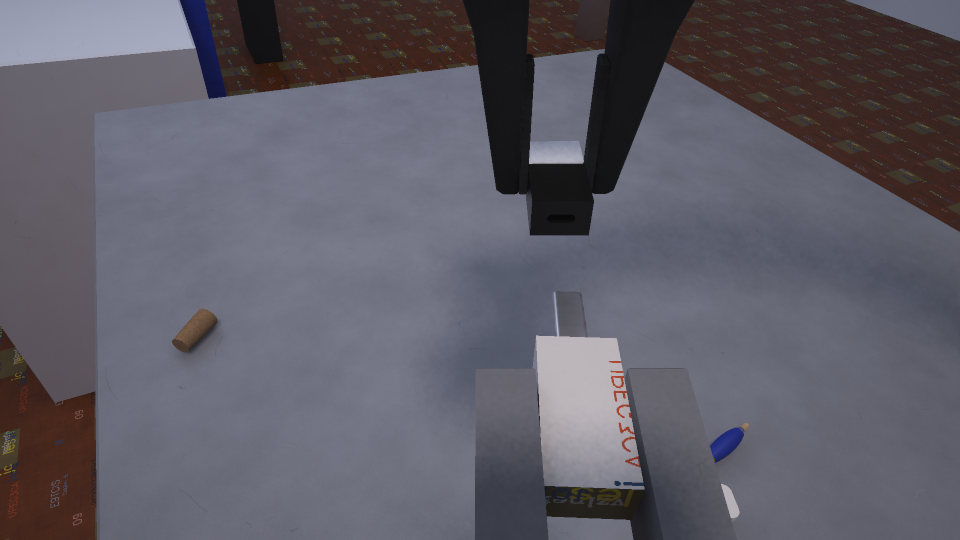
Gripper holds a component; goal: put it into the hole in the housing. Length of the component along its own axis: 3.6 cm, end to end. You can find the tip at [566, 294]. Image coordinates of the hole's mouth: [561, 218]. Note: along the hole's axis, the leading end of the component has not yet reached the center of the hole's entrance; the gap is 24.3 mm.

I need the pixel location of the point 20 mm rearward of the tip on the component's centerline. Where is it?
[577, 394]
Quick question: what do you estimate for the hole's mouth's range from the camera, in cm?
11.6 cm
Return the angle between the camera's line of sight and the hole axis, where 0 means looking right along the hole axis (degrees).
38 degrees
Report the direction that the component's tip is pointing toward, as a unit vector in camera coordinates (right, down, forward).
[0.04, -0.67, 0.74]
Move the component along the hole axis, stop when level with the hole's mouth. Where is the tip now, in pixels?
[553, 207]
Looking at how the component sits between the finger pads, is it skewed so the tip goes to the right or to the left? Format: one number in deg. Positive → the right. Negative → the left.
2
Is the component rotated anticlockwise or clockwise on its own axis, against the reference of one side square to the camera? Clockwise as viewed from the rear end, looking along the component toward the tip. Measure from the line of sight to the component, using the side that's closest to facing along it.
clockwise
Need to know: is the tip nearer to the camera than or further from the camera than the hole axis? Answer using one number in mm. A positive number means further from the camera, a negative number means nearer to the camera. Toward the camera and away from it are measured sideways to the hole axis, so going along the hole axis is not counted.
-3.1
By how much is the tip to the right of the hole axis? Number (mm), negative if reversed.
-1.2
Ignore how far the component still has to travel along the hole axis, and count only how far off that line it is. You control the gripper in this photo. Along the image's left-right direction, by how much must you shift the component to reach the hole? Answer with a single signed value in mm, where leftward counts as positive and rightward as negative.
-1.2 mm
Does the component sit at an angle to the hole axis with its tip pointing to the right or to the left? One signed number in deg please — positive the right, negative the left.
2
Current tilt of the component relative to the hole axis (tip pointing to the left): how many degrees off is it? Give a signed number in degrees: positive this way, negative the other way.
-2
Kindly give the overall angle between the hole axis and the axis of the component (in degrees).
2 degrees
